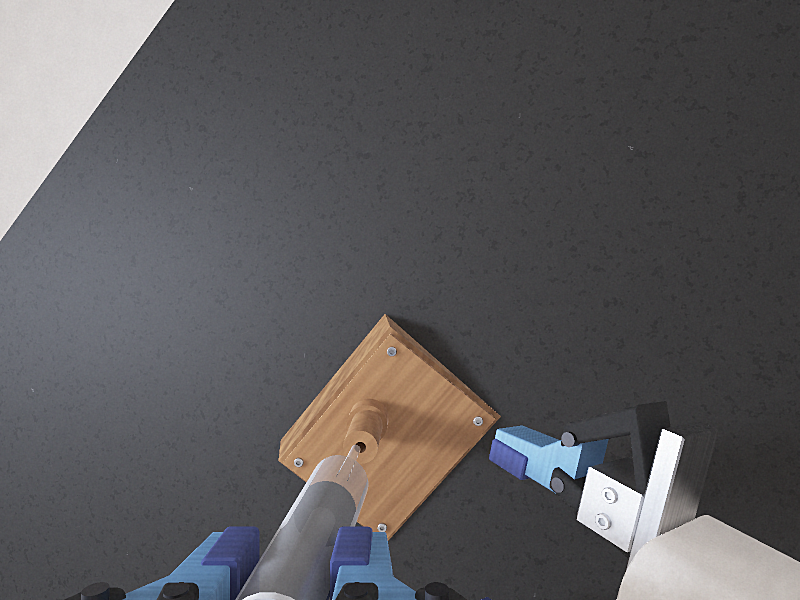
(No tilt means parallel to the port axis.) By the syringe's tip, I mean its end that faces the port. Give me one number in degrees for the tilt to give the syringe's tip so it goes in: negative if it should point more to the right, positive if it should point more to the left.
+4°
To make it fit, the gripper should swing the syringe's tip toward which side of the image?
Left
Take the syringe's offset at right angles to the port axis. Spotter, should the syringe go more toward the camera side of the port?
No
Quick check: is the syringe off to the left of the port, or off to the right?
It's off to the left.
